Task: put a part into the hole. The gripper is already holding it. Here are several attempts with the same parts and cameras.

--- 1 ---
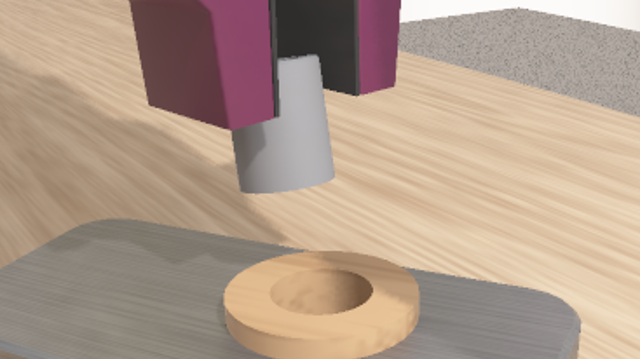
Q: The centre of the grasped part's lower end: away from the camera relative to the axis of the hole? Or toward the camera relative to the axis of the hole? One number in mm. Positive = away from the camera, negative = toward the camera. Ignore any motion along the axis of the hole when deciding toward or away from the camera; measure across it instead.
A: 13.5
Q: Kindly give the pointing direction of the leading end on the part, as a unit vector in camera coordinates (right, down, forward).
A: [0.13, 0.97, 0.21]

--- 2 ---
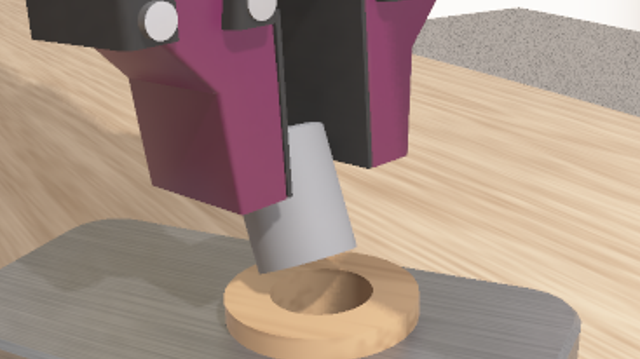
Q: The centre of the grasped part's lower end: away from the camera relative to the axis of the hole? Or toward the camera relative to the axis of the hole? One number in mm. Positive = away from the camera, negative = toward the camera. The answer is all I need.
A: 1.4
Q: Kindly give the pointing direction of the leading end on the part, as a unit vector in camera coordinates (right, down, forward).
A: [0.27, 0.96, 0.01]

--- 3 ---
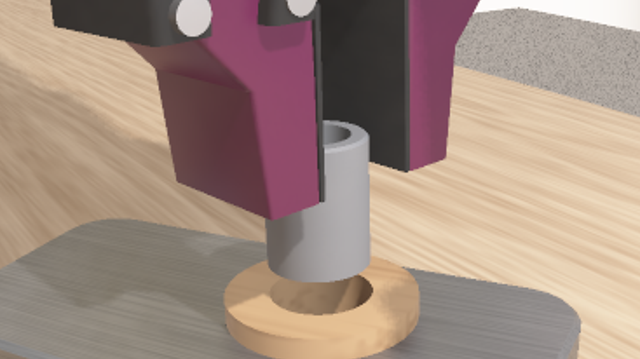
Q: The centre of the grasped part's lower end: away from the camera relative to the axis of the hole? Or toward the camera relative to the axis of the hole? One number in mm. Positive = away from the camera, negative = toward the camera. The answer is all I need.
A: 0.1
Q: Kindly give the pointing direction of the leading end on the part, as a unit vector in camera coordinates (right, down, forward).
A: [0.02, 0.93, 0.37]

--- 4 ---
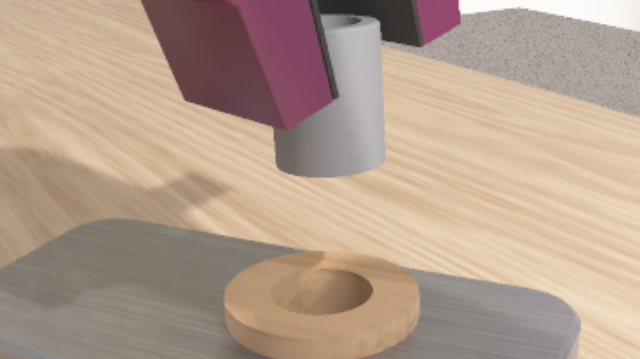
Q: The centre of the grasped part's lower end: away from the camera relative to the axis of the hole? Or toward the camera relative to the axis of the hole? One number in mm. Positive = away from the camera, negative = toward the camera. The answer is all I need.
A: -2.5
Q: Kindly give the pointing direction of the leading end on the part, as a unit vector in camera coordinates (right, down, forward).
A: [0.04, 0.94, 0.35]
